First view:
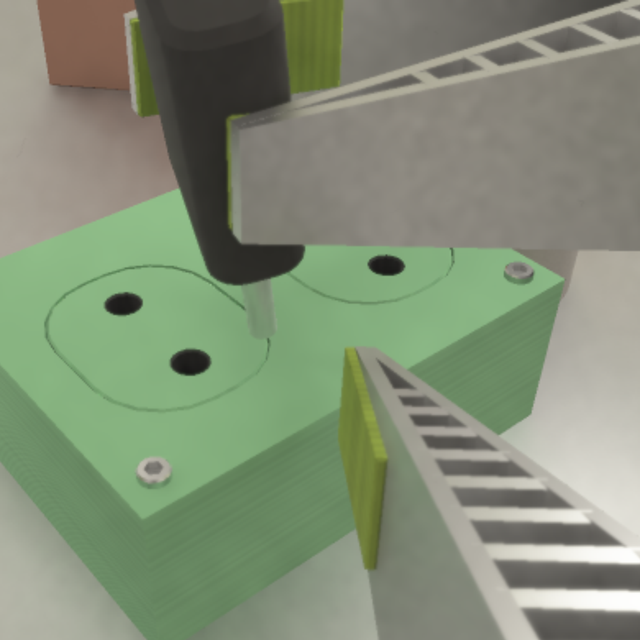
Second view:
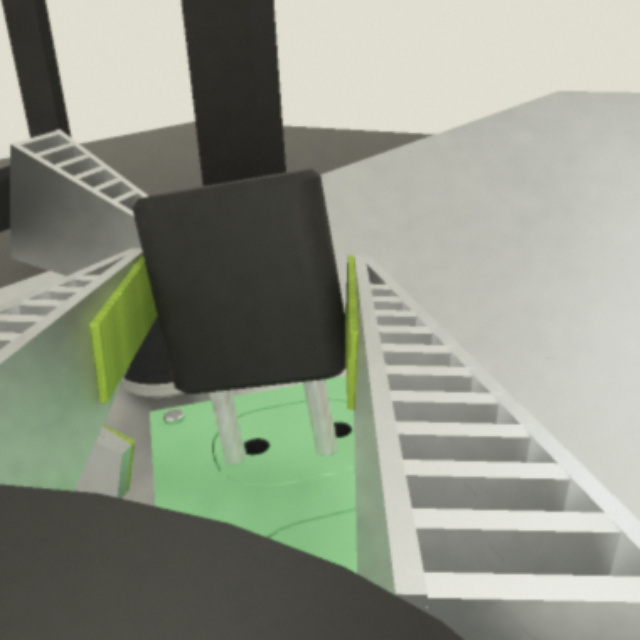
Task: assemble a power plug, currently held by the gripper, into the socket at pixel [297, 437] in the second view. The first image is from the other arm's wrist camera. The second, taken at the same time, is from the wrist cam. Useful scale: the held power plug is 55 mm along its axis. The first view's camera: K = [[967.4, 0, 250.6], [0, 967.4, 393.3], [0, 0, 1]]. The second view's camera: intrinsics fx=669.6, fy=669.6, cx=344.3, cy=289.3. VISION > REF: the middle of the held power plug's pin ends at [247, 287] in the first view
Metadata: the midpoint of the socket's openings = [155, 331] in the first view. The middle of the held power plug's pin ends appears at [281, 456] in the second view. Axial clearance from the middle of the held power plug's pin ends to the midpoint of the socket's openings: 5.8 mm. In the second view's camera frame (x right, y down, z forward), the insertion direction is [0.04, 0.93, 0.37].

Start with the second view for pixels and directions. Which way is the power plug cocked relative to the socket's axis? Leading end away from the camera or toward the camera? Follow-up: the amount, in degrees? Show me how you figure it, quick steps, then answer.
If it were straight, the power plug would be seen about 55° from end-on
It's seen about 65° from end-on
Its rear end leans 65 - 55 = 10° away from the camera, so its leading end points toward the camera
Answer: toward, 10°

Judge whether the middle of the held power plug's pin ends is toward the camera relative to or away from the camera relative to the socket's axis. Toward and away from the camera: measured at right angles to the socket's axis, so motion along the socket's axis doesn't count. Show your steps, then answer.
The second view: leading end at [281, 456], socket at [297, 437]
The first view: leading end at [247, 287], socket at [155, 331]
Let g be the gap along the axis, d the offset away from the second view's camera, and s the offset to the right in the second view
s ≈ -3.7 mm
In the second view it looks -3.4 mm out along the axis: 0.83 g + 0.56 d + 0.01 s = -3.4
In the first view it looks 15.0 mm across the axis (right is positive): -0.94 d - 0.35 s = 15.0
Solving: g = 5.8 mm, d = -14.6 mm
Answer: toward

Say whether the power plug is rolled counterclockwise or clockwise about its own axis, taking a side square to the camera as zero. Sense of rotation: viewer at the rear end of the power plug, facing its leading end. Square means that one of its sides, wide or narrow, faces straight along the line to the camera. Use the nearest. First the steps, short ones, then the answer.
Across its leading end, its midline runs from [226, 461] to [337, 451]
Square to the camera, that would run from [223, 470] to [337, 443]
So it's rolled about 18° clockwise
Answer: clockwise

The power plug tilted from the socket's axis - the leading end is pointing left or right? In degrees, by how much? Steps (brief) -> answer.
Leading end at [281, 456]
50 mm back along its center line: [230, 209]
If it were straight, that would be at [260, 214]
The difference has a component of 31.2 px left
At about 5.68 px/mm, that's 31.2 / 5.68 = 5.5 mm
Its rear end leans asin(5.5 / 50) = 6° that way, so its leading end points right
Answer: right, 6°

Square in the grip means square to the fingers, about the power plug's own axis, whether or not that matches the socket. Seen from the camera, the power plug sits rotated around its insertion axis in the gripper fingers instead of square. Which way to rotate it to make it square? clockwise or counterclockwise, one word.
counterclockwise

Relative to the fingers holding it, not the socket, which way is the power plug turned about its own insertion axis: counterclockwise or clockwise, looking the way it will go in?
Clockwise

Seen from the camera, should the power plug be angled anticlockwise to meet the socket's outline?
Yes

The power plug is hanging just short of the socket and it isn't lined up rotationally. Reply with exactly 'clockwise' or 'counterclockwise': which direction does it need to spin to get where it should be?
counterclockwise
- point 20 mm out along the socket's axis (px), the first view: [145, 223]
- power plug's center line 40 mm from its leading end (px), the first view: [211, 66]
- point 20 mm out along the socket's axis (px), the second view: [291, 358]
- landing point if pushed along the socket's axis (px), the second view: [283, 480]
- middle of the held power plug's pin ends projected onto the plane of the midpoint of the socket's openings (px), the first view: [247, 317]

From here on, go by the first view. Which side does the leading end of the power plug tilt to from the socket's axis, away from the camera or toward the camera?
away

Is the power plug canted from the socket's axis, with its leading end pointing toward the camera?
no
